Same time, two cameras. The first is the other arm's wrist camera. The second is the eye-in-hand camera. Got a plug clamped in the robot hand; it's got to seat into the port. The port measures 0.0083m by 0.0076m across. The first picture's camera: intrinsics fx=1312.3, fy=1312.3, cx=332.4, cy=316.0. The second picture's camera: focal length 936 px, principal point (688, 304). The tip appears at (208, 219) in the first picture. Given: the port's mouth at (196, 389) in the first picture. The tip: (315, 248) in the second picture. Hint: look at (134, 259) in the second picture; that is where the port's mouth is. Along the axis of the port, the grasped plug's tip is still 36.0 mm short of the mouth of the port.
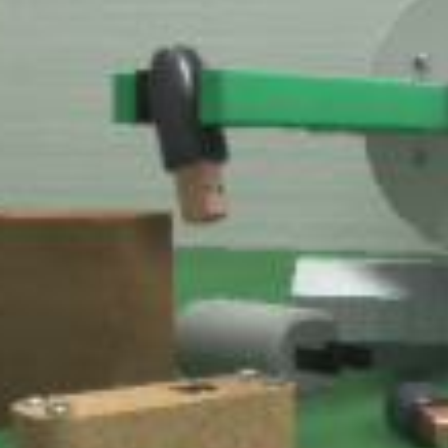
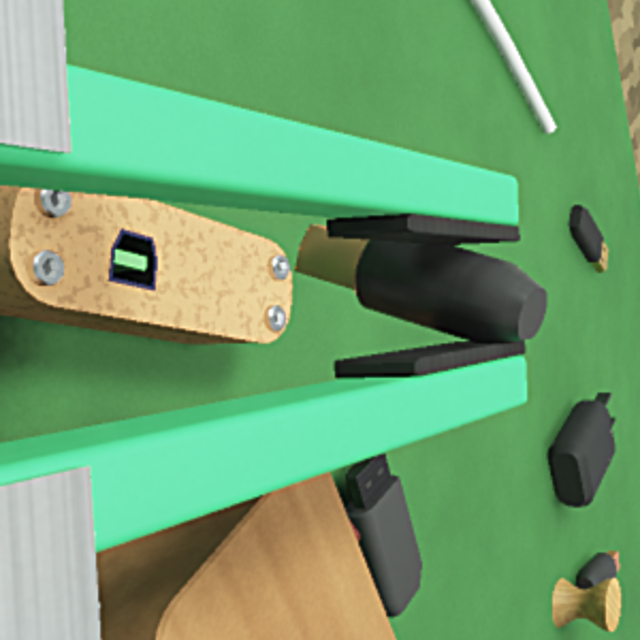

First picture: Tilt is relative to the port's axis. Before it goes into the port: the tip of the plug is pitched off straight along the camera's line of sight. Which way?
Toward the lens
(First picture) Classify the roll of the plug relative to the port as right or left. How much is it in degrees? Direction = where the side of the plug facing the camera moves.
right, 10.8 degrees
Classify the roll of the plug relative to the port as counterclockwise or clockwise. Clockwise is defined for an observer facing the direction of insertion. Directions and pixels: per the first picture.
counterclockwise
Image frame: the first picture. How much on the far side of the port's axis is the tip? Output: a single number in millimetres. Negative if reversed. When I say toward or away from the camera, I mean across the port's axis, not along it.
+2.6
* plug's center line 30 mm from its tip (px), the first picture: (180, 84)
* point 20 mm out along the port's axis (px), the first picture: (196, 296)
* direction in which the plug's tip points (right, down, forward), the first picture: [0.21, 0.97, -0.09]
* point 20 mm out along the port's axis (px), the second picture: (240, 253)
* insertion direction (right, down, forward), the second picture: [-0.98, 0.04, 0.22]
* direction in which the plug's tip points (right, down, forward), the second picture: [-0.94, -0.27, 0.22]
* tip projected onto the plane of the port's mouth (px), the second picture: (116, 259)
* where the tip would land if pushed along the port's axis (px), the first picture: (208, 386)
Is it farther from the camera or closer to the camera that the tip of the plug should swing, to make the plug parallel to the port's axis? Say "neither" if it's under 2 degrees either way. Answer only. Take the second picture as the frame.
closer
